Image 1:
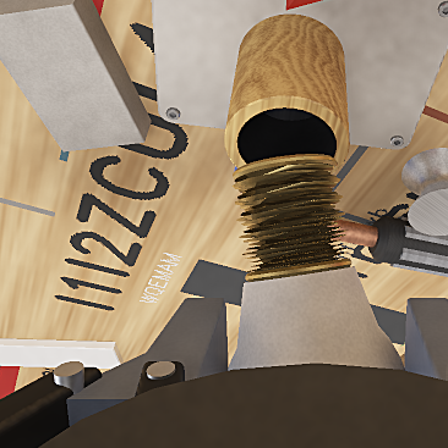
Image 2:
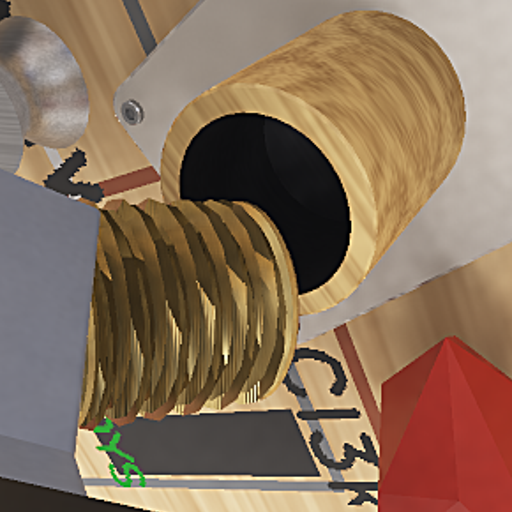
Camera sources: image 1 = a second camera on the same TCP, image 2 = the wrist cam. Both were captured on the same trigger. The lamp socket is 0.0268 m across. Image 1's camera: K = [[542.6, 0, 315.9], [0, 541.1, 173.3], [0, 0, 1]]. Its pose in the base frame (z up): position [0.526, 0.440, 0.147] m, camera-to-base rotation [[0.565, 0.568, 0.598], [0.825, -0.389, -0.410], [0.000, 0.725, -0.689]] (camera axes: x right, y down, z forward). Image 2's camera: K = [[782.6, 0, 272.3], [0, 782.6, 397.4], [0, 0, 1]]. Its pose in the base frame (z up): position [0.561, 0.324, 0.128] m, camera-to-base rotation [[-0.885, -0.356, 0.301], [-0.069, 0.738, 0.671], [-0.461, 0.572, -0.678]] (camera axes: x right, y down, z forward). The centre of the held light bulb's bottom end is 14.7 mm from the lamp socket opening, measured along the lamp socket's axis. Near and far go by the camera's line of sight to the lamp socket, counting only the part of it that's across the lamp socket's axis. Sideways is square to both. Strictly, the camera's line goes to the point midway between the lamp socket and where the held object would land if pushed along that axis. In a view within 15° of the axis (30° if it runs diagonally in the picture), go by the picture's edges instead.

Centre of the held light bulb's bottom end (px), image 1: (284, 165)
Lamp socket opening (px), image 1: (287, 146)
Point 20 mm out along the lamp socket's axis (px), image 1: (284, 202)
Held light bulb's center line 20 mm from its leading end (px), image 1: (295, 248)
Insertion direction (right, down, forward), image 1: [0.00, -0.72, 0.69]
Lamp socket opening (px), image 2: (261, 210)
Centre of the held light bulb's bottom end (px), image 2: (246, 302)
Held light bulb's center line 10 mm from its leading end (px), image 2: (175, 308)
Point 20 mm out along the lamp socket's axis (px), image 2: (183, 278)
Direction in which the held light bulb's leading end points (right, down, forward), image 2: [0.84, -0.13, 0.52]
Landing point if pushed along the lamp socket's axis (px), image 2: (297, 251)
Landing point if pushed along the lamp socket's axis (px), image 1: (286, 125)
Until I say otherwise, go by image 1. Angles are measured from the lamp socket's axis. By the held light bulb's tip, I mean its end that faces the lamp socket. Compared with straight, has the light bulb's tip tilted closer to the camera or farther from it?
Closer to the camera.
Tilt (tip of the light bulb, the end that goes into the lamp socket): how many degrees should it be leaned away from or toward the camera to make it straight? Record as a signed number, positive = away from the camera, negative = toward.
33°
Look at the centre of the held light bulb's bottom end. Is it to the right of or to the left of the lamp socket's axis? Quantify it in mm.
Left, 0.4 mm
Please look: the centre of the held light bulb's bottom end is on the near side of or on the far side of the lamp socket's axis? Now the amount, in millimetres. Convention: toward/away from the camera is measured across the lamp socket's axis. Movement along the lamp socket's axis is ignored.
Near side, 7.4 mm
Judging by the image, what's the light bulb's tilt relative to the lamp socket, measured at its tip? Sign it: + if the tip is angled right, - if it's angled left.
-11°
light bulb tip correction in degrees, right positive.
11
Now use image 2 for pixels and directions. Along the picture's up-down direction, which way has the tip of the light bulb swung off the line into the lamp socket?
Downward
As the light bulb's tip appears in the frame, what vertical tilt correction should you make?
Tip tilted up
